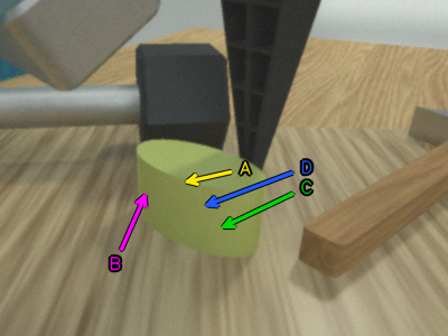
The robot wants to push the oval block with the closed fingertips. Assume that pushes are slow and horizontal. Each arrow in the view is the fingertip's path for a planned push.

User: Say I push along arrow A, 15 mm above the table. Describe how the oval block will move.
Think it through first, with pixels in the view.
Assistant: The push goes from (230, 172) to (187, 181).
In the view, it goes mostly left.
The center of mass is at (196, 194).
The push's line passes above the center of mass.
Pushing left, above the center of mass, turns it counterclockwise.
Answer: It slides, and turns counterclockwise by about 20° (seen from above).
